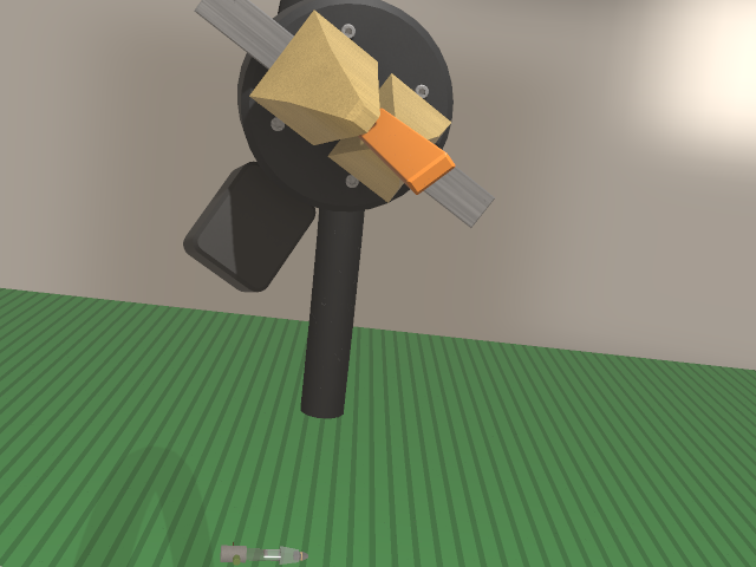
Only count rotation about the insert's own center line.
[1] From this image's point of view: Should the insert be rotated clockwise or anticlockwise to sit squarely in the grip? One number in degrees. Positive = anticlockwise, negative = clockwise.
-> 16

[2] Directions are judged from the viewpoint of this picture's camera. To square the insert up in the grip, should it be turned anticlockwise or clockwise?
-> Anticlockwise
